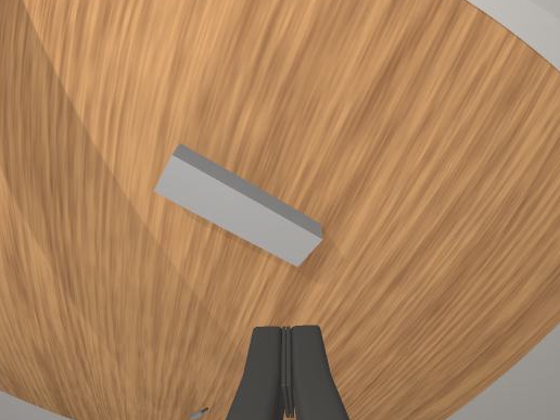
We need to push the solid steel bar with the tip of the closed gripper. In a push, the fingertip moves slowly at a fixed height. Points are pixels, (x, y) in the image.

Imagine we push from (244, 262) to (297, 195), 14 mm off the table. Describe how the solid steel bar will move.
It slides, and turns counterclockwise by about 50° (seen from above).
